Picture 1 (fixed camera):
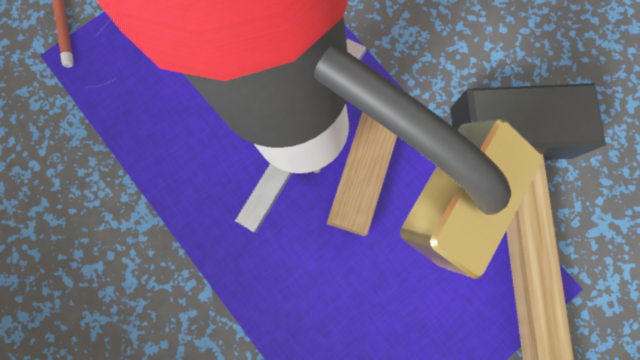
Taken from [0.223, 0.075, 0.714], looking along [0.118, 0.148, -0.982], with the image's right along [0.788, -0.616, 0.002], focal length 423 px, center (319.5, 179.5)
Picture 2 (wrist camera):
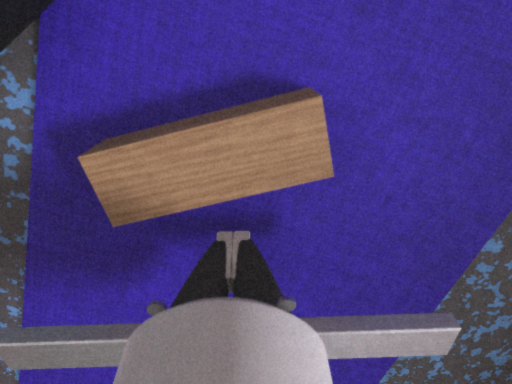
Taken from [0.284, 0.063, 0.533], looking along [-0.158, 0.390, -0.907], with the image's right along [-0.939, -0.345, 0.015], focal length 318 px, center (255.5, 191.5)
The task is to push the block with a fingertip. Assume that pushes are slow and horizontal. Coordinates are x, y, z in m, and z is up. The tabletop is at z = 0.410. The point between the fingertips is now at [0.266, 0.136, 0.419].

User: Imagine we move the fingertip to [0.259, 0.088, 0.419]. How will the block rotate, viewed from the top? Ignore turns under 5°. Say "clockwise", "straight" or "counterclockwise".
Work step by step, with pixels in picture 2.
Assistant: The push goes from [233, 238] to [290, 140].
In picture 2, it goes mostly up.
The center of mass is at [211, 156].
The push's line passes right of the center of mass.
Pushing up, right of the center of mass, turns it counterclockwise.
Answer: counterclockwise
